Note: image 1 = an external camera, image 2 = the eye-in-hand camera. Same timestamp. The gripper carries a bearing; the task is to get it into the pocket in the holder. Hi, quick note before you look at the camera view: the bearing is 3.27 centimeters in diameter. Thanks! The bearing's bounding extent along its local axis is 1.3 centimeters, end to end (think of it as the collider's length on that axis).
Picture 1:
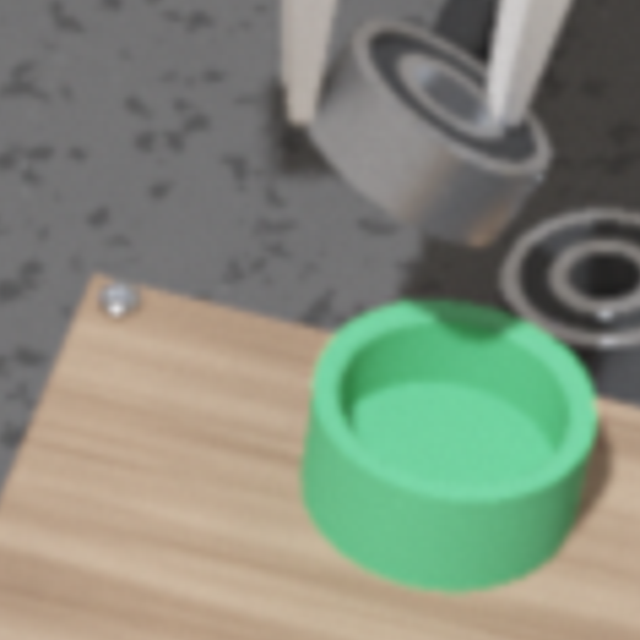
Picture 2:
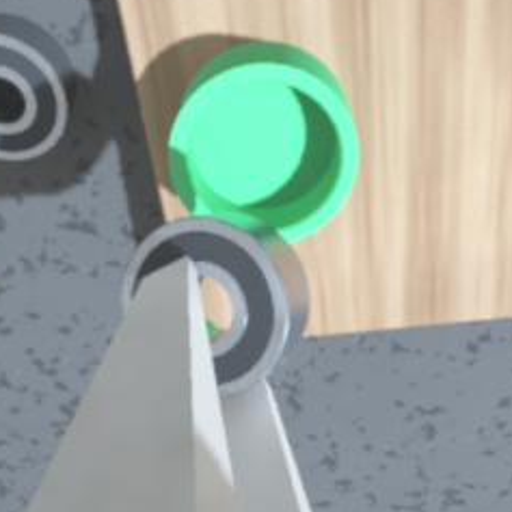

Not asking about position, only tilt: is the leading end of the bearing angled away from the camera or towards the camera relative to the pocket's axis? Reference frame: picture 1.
Towards

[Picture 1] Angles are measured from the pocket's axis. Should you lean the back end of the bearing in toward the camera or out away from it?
toward

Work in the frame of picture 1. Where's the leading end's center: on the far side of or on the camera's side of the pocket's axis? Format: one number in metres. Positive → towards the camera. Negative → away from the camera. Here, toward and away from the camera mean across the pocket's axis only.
-0.0093

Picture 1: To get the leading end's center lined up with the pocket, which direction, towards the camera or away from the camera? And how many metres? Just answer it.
0.0093 m towards

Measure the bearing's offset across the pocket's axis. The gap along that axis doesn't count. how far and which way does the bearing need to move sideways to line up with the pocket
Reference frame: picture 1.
12.5 mm right

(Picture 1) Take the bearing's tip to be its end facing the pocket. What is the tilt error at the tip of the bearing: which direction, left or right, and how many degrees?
Left, 24.0°

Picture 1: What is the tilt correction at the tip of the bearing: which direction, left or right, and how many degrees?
Right, 24.0°

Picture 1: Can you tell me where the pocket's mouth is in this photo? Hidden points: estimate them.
[454, 398]

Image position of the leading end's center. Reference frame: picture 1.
[403, 166]

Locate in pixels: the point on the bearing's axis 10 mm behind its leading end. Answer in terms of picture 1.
[442, 111]

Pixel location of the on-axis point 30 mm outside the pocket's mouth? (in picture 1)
[483, 240]

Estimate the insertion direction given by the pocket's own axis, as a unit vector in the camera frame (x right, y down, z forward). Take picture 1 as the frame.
[-0.14, 0.70, 0.69]

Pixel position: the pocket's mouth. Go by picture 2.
[262, 162]

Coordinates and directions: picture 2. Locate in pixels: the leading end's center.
[227, 298]

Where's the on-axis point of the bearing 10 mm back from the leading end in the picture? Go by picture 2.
[206, 307]

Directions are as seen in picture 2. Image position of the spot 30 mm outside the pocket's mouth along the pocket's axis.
[260, 223]

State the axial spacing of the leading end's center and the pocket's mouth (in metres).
0.0327

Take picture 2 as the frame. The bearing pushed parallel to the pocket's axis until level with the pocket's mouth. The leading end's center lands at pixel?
[234, 223]

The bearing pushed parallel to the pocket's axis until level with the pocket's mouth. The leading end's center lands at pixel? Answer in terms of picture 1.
[375, 340]
